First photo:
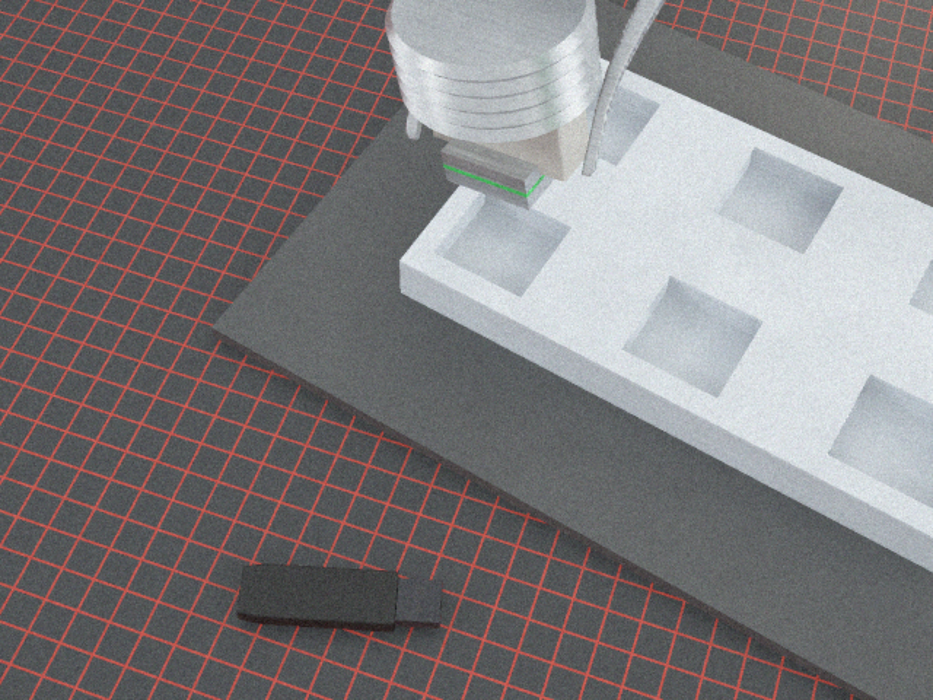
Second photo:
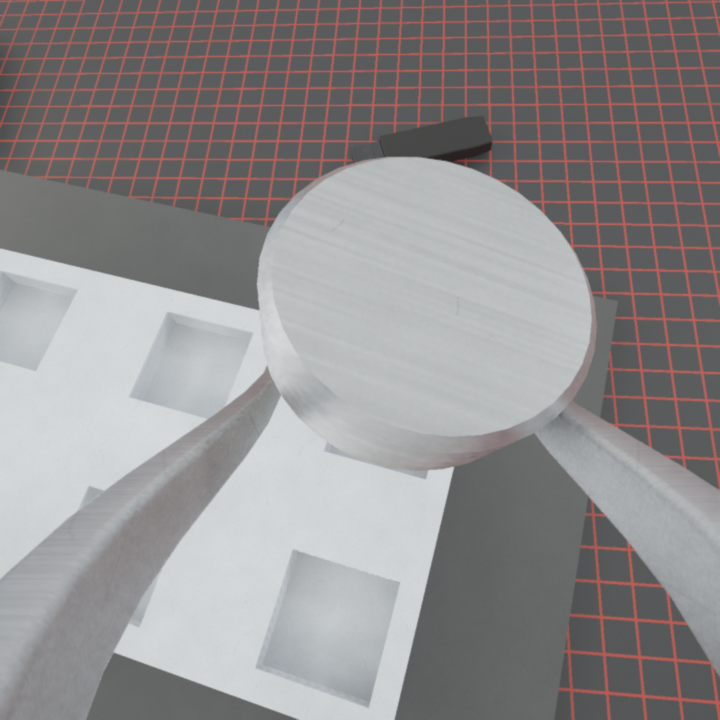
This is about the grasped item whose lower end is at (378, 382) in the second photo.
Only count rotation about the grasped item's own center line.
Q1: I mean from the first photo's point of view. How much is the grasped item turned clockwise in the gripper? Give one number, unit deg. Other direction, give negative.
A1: 19
